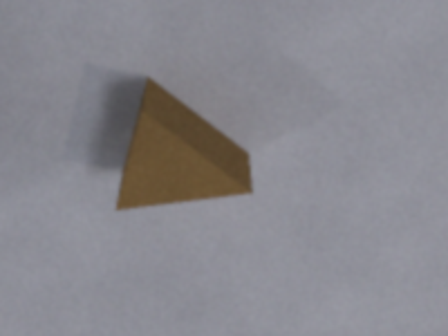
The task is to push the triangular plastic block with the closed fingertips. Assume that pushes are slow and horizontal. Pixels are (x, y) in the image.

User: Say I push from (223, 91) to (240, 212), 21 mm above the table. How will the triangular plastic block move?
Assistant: It slides, and turns clockwise by about 35° (seen from above).
